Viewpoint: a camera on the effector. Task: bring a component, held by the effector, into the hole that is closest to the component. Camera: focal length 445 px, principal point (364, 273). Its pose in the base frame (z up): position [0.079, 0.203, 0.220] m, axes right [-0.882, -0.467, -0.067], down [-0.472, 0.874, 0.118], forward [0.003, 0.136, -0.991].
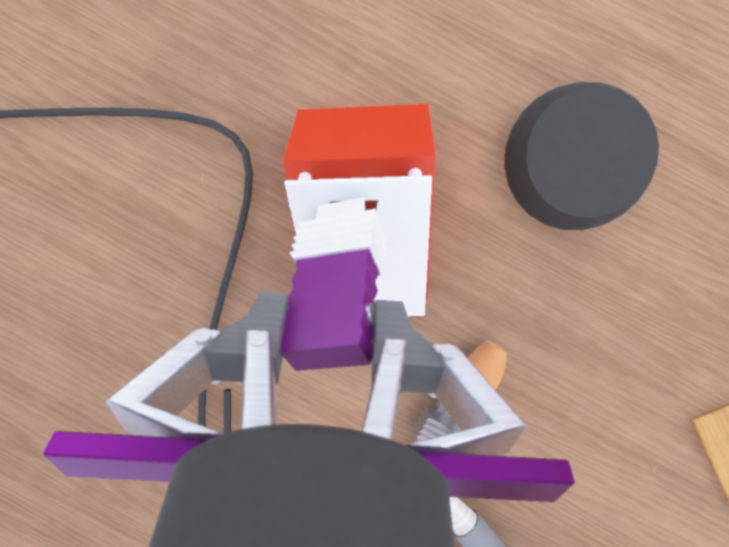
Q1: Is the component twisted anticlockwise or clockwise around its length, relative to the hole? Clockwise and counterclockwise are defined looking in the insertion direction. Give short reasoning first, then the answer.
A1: Across its tip, its midline runs from (325, 214) to (366, 207)
Matched to the hole, that would run from (324, 211) to (367, 211)
So it's rolled about 13° anticlockwise
So: anticlockwise
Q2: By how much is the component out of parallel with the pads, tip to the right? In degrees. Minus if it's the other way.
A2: 2
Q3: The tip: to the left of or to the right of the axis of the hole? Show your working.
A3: Tip at (345, 211), hole at (354, 212)
Gap along the axis ≈ 1.6 mm
Pushed straight in, it lands at (345, 208)
Its miss has a component of 9.1 px to the left
Scale that way ≈ 2.58 px/mm
Offset = 9.1 / 2.58 = 3.5 mm
So: left
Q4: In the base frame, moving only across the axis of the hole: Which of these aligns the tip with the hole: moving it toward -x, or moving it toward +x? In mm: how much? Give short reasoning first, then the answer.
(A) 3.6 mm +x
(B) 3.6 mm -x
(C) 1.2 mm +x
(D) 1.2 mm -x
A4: Move to the right ≈ 3.5 mm, along [-0.92, -0.38, -0.10]
Move away from the viewer ≈ 1.6 mm, along [-0.24, 0.74, -0.62]
x: 3.5 × -0.92 + 1.6 × -0.24 = -3.6 mm
So: B
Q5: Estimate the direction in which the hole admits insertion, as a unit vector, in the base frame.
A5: [0.31, -0.55, -0.77]
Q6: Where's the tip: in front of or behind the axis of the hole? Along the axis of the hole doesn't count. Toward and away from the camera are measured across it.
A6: in front
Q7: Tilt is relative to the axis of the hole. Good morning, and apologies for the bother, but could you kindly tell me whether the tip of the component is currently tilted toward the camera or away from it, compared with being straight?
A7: Toward
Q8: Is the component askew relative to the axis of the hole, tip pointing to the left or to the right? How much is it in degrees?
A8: right, 2 degrees
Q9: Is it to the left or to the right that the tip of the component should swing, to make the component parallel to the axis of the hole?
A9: left
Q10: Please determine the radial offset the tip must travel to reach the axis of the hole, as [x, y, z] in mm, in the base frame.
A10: [-3.6, -0.1, -1.4]
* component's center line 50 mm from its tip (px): (330, 320)
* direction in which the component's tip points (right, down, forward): [0.07, -0.77, 0.63]
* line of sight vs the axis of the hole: 38 degrees
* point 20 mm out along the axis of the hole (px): (351, 247)
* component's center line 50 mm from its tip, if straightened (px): (335, 312)
